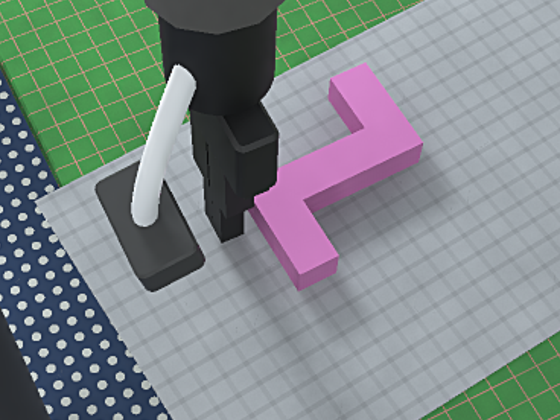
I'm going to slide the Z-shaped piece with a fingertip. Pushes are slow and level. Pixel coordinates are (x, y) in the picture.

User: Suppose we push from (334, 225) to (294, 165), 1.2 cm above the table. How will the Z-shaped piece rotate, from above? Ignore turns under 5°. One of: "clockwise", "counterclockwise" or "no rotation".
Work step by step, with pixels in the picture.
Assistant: In the picture, it goes mostly up.
The center of mass is at (333, 173).
The push's line passes left of the center of mass.
Pushing up, left of the center of mass, turns it clockwise.
Answer: clockwise
